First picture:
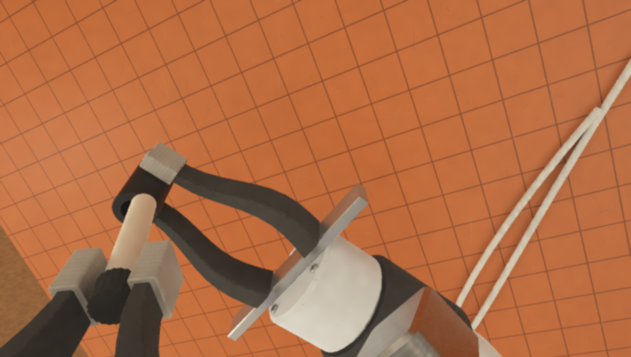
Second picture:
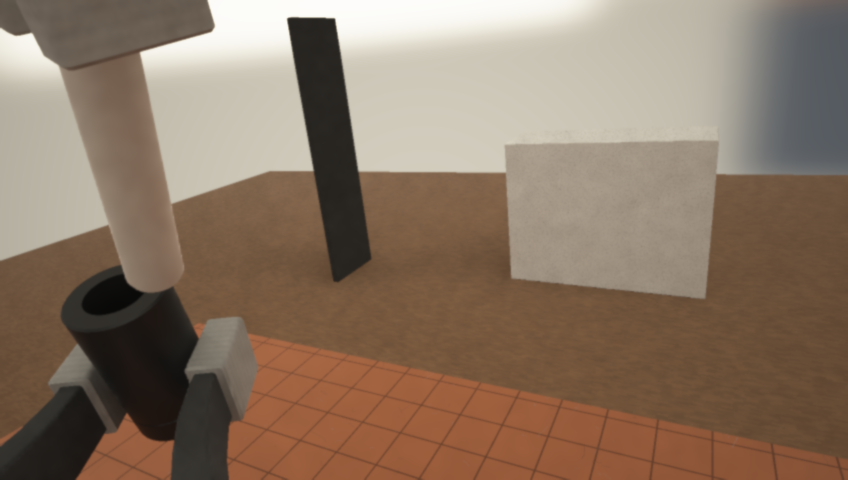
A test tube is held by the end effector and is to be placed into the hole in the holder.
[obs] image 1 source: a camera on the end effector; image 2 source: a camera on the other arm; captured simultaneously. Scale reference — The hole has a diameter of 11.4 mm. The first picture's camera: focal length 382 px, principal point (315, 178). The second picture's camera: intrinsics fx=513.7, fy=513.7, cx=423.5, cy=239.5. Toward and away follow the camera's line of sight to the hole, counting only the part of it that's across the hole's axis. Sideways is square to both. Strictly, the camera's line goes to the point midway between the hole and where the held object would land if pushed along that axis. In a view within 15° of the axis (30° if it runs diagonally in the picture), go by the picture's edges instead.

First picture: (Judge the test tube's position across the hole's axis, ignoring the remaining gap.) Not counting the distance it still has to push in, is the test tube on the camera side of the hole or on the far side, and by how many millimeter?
On the camera side, 9.8 mm.

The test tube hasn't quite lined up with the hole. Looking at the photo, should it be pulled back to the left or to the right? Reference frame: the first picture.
It should be pulled back to the left.

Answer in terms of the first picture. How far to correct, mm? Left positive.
1.7 mm

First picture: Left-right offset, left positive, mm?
-1.7 mm

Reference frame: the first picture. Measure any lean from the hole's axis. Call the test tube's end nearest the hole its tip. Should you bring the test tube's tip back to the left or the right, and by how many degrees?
The right, 5°

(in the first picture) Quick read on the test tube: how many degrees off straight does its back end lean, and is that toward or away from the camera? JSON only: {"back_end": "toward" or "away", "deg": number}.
{"back_end": "toward", "deg": 12}

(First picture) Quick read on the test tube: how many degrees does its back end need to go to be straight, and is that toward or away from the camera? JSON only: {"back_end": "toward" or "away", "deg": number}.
{"back_end": "away", "deg": 12}

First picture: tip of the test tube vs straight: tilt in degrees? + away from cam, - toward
+12°
